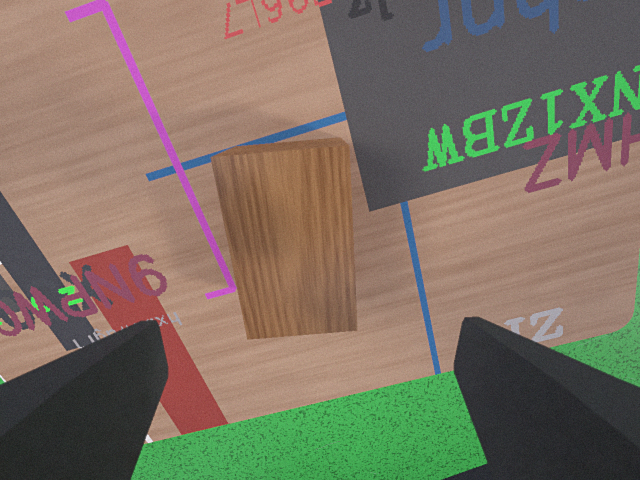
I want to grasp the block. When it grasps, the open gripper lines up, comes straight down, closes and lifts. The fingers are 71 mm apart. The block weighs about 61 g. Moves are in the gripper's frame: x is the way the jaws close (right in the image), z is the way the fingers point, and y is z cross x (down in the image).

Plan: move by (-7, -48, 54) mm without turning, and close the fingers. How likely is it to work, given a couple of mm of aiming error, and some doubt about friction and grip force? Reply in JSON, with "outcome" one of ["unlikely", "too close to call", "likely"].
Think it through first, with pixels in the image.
Open fingertips: (186, 126) and (394, 127)
Their height above the table: 20 mm
Way in: clear.
The fingers overlap it by 14 mm from their tips.
Width at the pads: 43 mm
Once gripped, the pads press on it head-on.
Weight: about 61 g
Center of mass: (294, 236), 35 mm horizontally from the middle of where it's gripped
The pads can hold that.
Answer: {"outcome": "likely"}

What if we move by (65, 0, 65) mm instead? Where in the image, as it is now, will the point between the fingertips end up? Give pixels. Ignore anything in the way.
(461, 242)

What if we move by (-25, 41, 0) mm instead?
(225, 461)

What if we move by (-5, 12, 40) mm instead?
(298, 298)

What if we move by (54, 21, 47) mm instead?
(446, 306)
